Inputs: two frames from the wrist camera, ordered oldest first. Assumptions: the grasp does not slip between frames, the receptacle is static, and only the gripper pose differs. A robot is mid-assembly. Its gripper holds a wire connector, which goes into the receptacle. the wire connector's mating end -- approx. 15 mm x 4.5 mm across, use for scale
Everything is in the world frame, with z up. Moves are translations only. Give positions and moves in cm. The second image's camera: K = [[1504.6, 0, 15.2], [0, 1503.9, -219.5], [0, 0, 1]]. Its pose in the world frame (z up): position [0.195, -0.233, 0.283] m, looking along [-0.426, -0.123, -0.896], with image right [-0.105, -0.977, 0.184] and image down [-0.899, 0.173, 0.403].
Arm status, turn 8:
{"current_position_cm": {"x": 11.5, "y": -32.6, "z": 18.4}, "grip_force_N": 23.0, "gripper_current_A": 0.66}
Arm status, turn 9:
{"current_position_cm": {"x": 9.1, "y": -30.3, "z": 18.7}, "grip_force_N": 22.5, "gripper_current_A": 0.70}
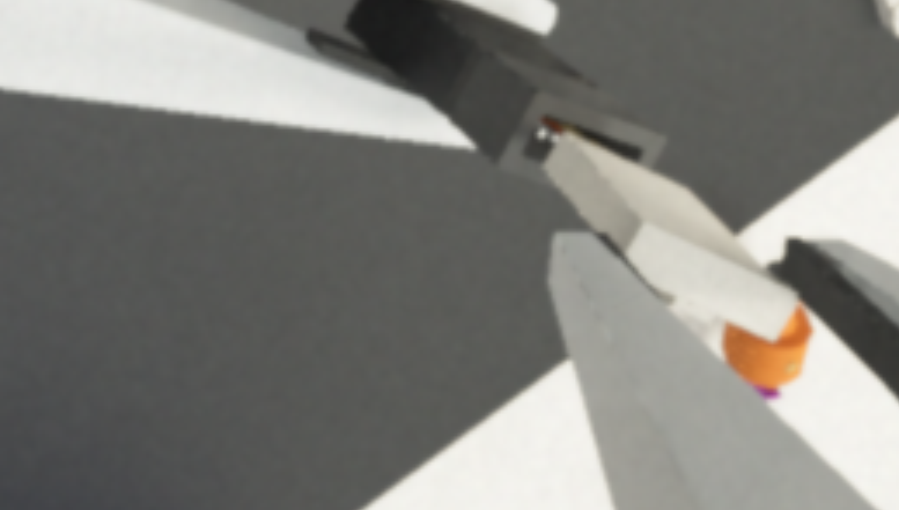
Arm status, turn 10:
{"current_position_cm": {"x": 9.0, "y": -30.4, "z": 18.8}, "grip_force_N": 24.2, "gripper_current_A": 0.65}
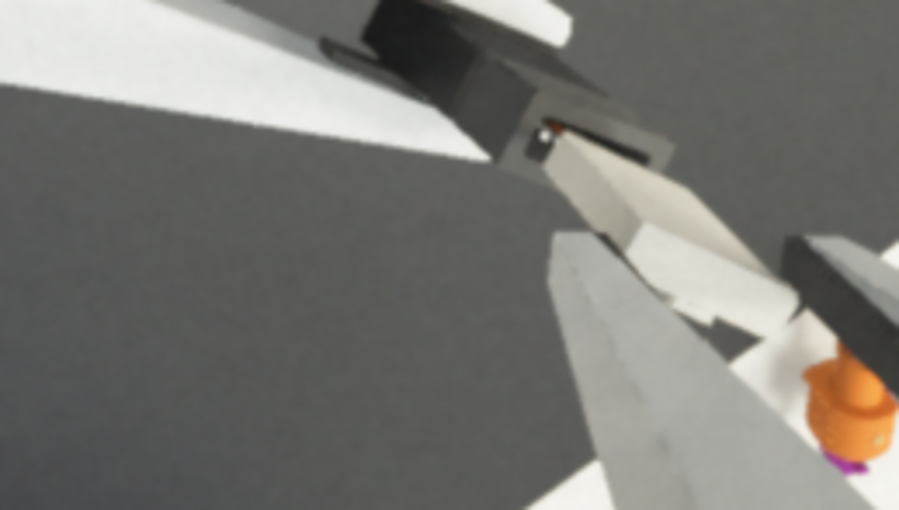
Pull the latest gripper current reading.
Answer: 0.65 A

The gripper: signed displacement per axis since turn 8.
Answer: {"x": -2.5, "y": 2.2, "z": 0.4}
